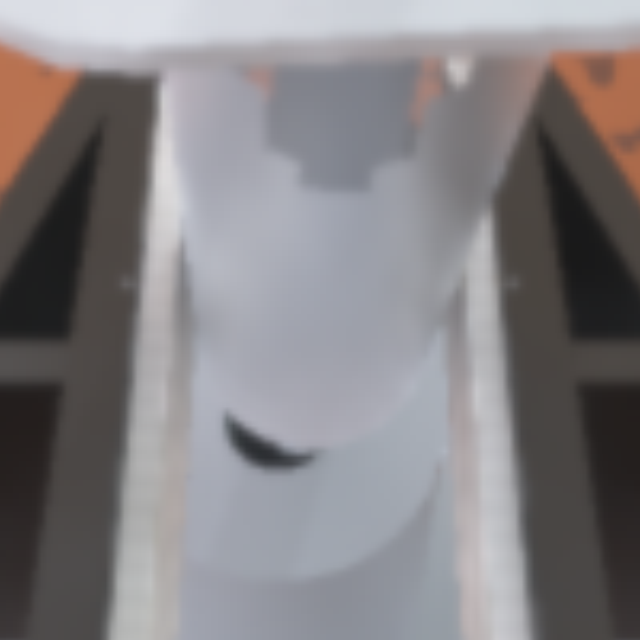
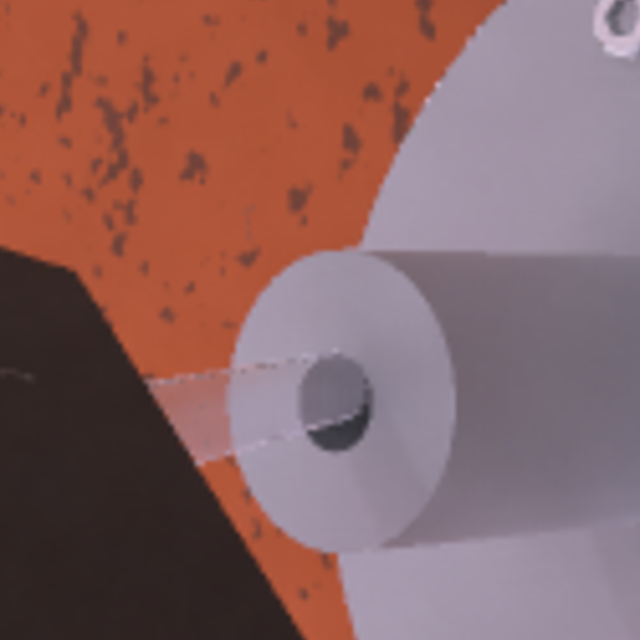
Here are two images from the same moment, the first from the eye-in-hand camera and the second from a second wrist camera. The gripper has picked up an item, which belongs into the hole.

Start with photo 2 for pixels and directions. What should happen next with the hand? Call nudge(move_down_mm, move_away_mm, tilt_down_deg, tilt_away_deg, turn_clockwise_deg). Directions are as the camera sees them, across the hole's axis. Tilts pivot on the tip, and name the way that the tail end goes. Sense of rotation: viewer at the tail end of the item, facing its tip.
nudge(0.9, 0.8, -6, 9, 0)

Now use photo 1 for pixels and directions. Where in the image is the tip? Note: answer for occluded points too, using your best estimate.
(302, 415)

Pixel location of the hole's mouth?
(278, 419)

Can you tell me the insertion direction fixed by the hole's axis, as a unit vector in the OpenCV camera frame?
[0.00, 0.38, 0.92]

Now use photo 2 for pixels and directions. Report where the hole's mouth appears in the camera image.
(334, 402)

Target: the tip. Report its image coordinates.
(337, 386)

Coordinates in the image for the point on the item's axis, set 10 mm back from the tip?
(226, 411)

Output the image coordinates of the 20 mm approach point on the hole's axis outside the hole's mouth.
(48, 415)

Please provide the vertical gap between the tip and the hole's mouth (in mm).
0.5 mm

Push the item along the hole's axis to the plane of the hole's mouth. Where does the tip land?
(344, 386)

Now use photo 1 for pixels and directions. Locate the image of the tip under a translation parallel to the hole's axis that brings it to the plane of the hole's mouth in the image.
(302, 419)
